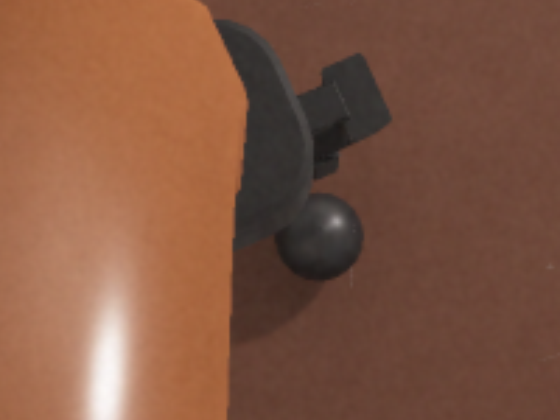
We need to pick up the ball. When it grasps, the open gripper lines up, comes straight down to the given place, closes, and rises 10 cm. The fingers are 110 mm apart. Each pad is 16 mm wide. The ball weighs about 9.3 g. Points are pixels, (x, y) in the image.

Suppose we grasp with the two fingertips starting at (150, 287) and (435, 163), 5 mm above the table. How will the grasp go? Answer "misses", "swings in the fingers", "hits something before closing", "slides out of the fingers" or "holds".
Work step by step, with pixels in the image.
Way in: clear.
The fingers overlap it by 25 mm from their tips.
Width at the pads: 30 mm
Once gripped, the pads press on it head-on.
Weight: about 9.3 g
Center of mass: (319, 236), 8 mm horizontally from the middle of where it's gripped
The pads can hold that.
Answer: holds
